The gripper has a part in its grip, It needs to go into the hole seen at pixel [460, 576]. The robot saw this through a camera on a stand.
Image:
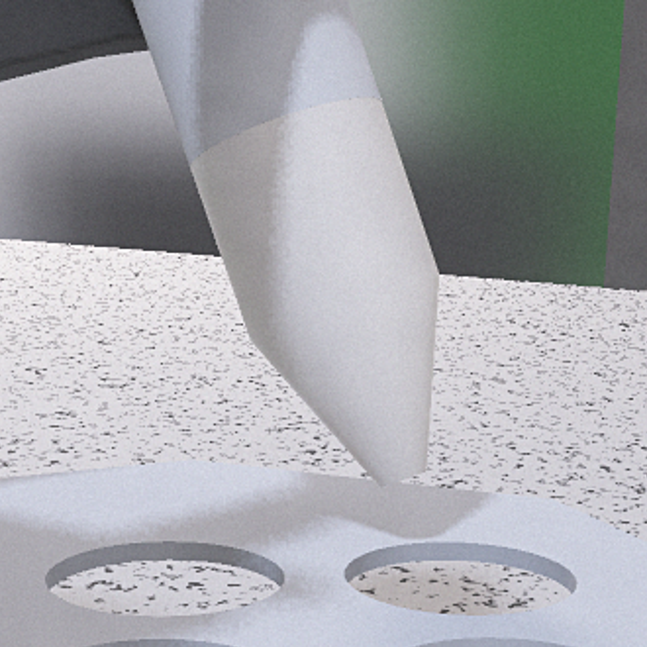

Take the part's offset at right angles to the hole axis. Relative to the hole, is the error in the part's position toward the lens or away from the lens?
Away from the lens
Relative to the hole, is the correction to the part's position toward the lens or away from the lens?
Toward the lens
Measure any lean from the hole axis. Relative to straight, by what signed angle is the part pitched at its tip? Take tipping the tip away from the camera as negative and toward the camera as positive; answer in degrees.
+12.5°
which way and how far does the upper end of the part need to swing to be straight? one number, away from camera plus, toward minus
-12.5°
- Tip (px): (403, 479)
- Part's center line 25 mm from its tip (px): (344, 306)
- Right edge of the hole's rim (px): (576, 581)
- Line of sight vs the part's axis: 88.2°
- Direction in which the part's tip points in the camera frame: [0.32, 0.94, 0.09]
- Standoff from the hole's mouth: 9.4 mm
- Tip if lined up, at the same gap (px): (463, 508)
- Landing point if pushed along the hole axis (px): (400, 544)
